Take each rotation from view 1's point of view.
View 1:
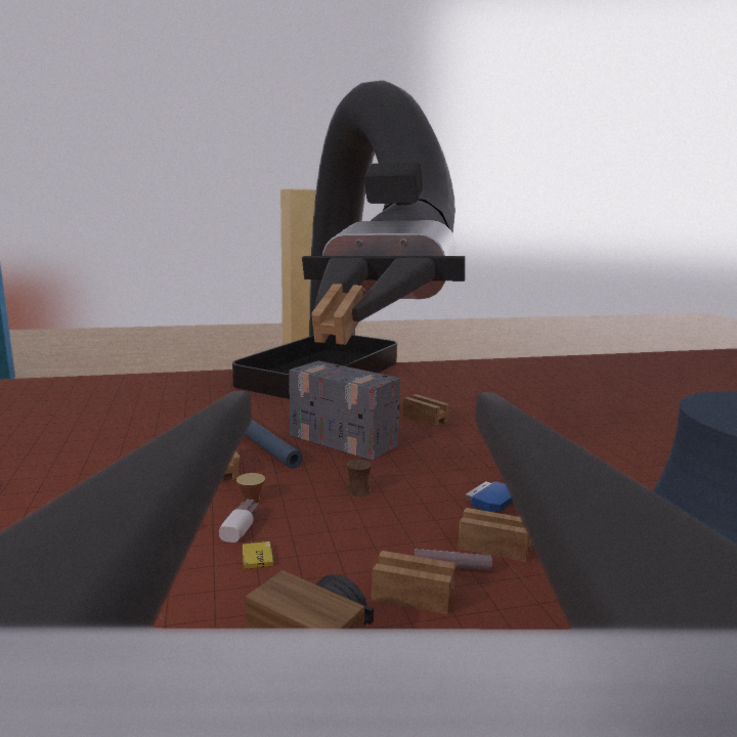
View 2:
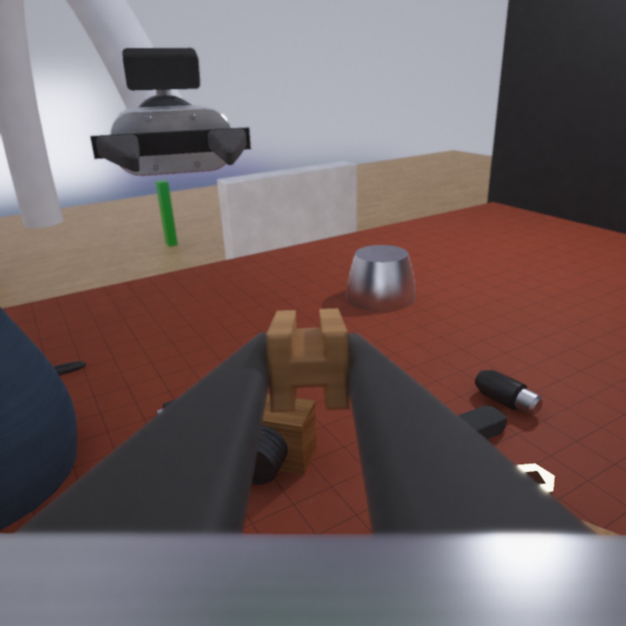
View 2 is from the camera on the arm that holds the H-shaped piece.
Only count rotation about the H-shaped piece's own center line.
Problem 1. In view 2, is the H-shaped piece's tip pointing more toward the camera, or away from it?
Away
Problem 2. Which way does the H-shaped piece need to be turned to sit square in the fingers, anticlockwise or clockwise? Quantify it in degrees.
Anticlockwise, 3°
